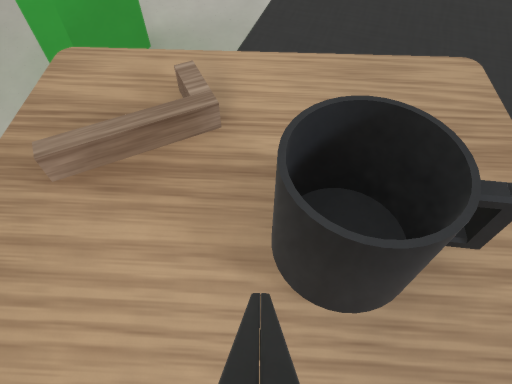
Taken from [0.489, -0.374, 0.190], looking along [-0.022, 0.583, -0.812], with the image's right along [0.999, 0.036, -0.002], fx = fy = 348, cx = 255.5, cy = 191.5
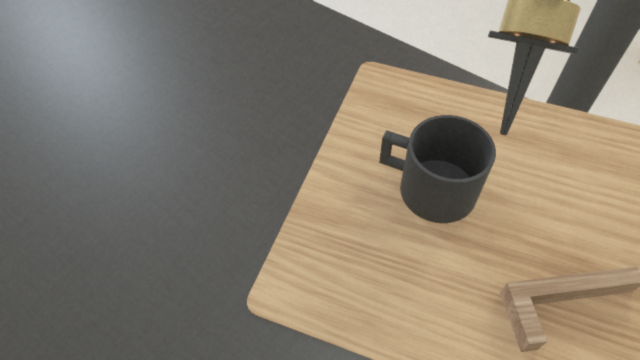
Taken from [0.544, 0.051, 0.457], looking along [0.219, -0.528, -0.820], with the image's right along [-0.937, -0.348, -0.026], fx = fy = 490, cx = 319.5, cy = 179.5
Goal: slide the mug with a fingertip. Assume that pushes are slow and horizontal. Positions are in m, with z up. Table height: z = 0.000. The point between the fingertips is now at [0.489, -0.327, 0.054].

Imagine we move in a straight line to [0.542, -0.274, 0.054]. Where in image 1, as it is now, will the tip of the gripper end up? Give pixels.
[372, 192]

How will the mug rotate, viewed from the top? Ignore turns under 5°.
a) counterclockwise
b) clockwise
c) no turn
c
